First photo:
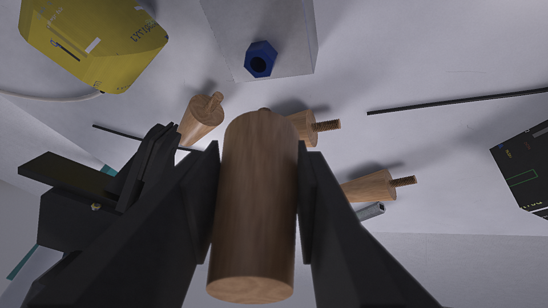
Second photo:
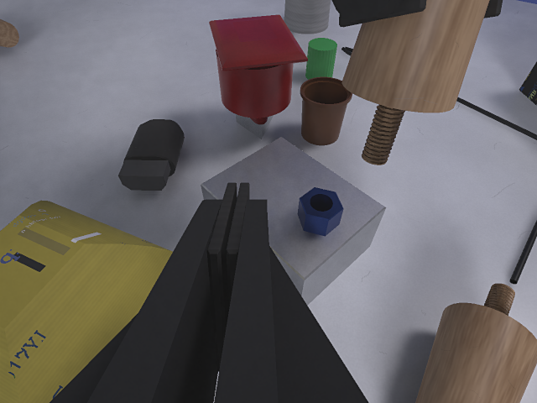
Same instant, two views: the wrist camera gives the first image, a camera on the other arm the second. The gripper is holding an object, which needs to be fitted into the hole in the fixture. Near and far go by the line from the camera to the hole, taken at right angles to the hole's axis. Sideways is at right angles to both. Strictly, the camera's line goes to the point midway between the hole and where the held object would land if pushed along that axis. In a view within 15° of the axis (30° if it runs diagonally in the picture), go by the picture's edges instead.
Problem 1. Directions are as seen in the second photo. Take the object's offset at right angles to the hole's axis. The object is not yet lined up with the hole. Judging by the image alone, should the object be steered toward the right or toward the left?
Toward the left

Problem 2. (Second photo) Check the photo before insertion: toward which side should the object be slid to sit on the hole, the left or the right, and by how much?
The left, 13.3 mm

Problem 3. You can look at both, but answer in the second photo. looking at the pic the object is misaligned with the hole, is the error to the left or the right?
to the right

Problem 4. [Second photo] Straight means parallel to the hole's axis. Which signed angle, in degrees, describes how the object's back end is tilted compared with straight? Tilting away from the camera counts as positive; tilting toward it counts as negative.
+14°

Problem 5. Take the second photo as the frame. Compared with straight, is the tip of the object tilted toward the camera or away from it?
The tip is tilted 14° toward the camera.

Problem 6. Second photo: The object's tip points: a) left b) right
a

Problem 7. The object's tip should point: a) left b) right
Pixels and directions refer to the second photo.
b
